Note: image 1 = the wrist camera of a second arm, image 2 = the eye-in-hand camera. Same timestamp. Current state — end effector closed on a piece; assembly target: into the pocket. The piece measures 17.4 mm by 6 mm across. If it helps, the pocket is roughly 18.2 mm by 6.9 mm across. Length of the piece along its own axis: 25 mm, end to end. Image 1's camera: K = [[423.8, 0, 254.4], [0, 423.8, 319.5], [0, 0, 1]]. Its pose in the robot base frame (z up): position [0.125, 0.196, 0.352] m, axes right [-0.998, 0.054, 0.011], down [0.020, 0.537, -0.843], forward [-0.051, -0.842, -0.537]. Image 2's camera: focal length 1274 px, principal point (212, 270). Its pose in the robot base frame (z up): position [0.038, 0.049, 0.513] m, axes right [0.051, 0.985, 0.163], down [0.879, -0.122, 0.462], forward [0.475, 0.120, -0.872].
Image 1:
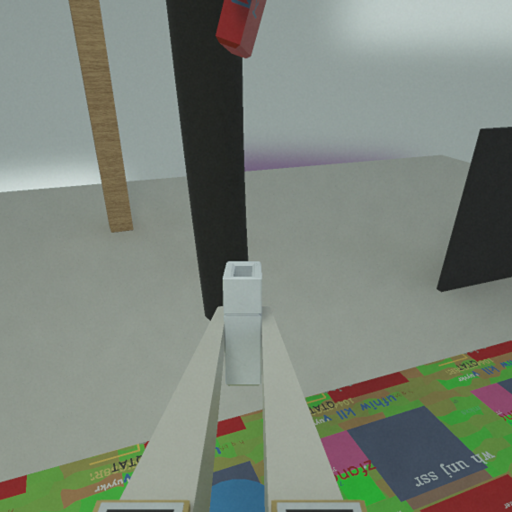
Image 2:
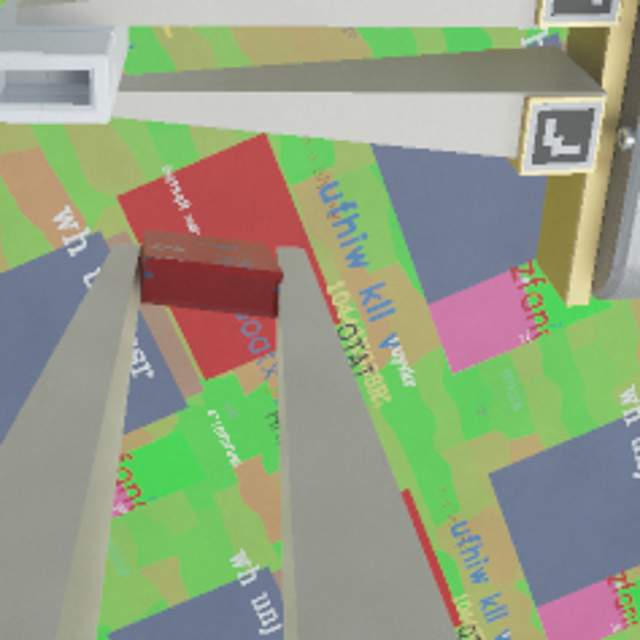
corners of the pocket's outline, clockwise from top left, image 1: (235, 263), (252, 263), (252, 275), (232, 275)
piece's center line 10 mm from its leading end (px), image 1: (245, 4)
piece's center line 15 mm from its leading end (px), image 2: (208, 274)
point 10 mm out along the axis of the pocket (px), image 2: (33, 108)
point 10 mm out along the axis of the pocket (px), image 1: (242, 242)
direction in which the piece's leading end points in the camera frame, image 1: [-0.31, 0.85, 0.43]
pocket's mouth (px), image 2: (41, 89)
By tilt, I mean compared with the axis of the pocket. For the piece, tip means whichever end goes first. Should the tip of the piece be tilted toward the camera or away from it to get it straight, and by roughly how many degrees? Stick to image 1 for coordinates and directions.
Toward the camera, 6°
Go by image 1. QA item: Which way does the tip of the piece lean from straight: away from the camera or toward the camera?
The tip leans 6° away from the camera.
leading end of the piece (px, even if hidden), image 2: (201, 255)
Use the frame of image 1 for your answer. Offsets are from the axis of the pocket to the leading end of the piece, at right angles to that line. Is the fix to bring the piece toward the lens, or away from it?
Away from the lens, 33 mm.
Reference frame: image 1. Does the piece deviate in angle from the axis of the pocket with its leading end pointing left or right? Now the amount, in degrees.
18 degrees left
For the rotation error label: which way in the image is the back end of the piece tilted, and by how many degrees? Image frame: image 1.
Right, 18°
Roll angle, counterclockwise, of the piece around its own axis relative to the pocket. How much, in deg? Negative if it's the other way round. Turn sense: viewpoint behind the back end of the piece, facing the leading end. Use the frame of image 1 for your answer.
-8
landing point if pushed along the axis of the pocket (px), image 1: (237, 296)
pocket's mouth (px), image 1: (243, 269)
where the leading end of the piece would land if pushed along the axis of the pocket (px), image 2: (213, 96)
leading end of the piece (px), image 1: (233, 51)
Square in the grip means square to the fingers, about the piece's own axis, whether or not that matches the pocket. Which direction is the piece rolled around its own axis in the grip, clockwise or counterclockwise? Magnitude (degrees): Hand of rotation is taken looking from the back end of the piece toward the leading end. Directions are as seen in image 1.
7 degrees clockwise
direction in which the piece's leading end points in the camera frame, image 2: [-0.06, -0.18, 0.98]
